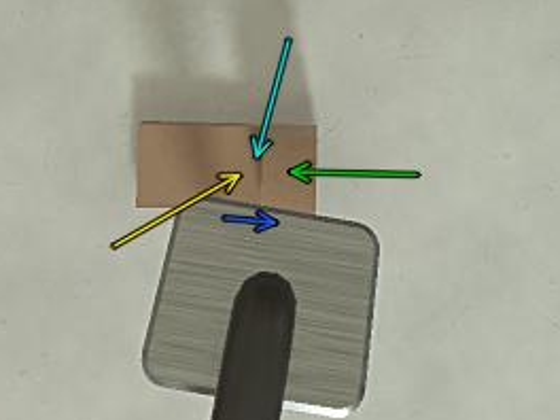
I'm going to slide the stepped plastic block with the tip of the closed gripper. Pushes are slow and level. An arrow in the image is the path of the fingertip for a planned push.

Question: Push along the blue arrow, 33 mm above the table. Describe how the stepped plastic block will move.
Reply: It slides, and turns counterclockwise by about 10° (seen from above).
